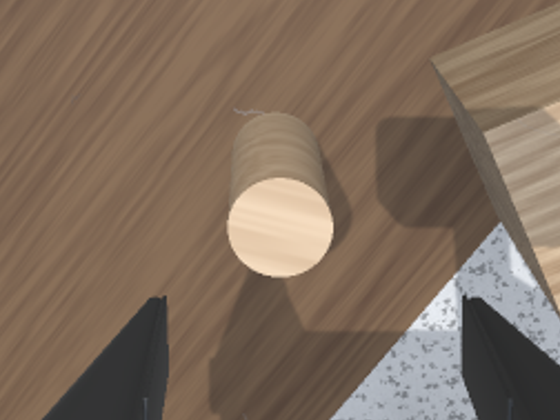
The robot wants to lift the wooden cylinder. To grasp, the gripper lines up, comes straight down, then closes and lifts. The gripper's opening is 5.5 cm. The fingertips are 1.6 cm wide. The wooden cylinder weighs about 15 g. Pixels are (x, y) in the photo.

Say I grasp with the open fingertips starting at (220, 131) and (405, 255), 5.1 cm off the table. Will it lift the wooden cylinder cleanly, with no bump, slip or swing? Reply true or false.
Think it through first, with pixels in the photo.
Way in: clear.
Between the pads: nothing. They close 0.4 cm short of it.
Answer: false
